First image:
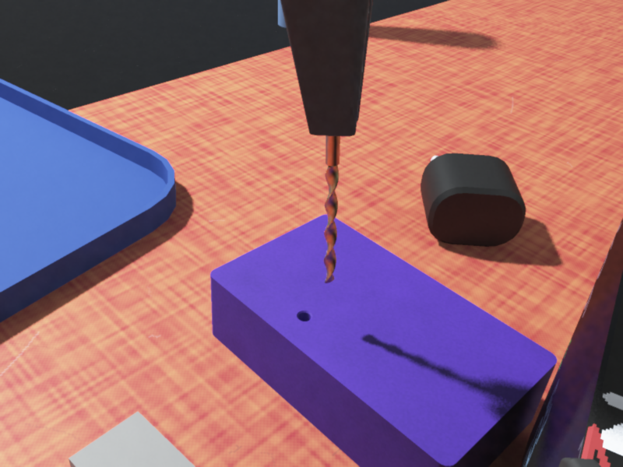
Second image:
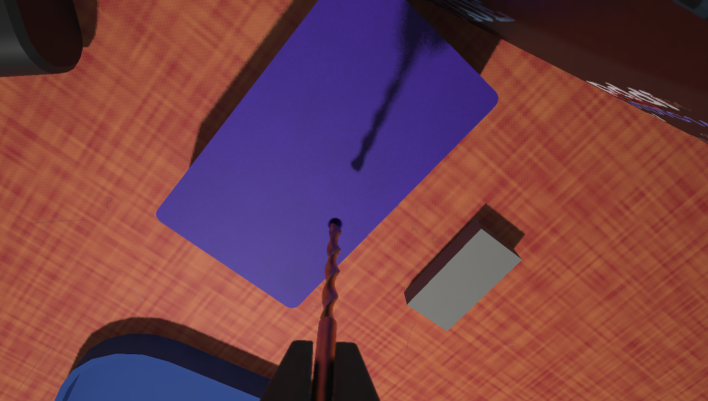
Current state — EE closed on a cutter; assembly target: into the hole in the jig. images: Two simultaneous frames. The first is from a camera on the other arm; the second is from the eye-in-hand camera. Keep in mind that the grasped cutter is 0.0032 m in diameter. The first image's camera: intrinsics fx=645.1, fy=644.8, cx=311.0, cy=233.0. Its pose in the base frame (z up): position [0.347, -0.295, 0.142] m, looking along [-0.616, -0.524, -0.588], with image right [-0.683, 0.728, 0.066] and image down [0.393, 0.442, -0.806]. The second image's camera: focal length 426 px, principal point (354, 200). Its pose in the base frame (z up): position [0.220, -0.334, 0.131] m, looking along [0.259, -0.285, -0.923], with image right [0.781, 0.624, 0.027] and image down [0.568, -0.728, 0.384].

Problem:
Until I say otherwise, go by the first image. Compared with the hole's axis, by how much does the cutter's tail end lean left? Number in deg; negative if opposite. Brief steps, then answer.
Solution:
Leading end at (329, 280)
30 mm back along its center line: (332, 176)
If it were straight, that would be at (340, 179)
The difference has a component of 8.6 px left
At about 4.4 px/mm, that's 8.6 / 4.4 = 2.0 mm
Its tail end leans asin(2.0 / 30) = 4° that way, so its leading end points right
Answer: 4
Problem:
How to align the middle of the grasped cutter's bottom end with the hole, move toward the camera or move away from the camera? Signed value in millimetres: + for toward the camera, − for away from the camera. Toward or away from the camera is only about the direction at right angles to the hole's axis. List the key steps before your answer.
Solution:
The first image: leading end at (329, 280), hole at (304, 315)
The second image: leading end at (335, 227), hole at (335, 224)
Let g be the gap along the axis, d the offset away from the first image's camera, and s the offset to the right in the first image
s ≈ 5.6 mm
In the first image it looks 9.4 mm out along the axis: 0.73 g + 0.69 d - 0.02 s = 9.4
In the second image it looks 0.2 mm across the axis (right is positive): -1.0 d - 0.05 s = 0.2
Solving: g = 13.5 mm, d = -0.5 mm
Answer: -0.5
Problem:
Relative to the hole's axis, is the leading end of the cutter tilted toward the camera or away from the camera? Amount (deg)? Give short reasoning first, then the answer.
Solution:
If it were straight, the cutter would be seen about 50° from end-on
It's seen about 52° from end-on
Its tail end leans 52 - 50 = 2° away from the camera, so its leading end points toward the camera
Answer: Toward, 2 deg
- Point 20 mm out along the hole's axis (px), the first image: (309, 257)
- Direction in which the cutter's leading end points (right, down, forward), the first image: [0.00, 0.83, 0.56]
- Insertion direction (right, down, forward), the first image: [-0.07, 0.81, 0.59]
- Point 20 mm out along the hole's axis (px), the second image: (334, 261)
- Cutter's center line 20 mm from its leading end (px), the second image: (331, 276)
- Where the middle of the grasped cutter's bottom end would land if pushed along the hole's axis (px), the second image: (336, 205)
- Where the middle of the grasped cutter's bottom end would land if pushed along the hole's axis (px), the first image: (325, 319)
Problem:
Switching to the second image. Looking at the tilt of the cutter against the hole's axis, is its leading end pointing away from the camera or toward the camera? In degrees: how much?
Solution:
Toward, 4 deg
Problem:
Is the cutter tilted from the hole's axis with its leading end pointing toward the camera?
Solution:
Yes
